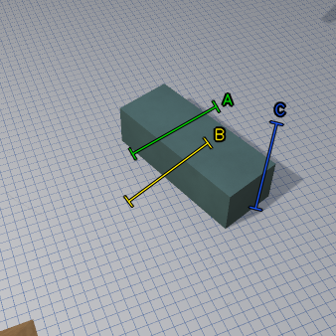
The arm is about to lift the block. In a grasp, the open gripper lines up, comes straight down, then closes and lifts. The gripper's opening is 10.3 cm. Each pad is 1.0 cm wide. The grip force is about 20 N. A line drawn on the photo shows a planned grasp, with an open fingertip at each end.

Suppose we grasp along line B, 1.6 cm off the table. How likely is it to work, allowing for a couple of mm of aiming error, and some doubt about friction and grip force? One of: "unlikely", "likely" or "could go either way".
unlikely
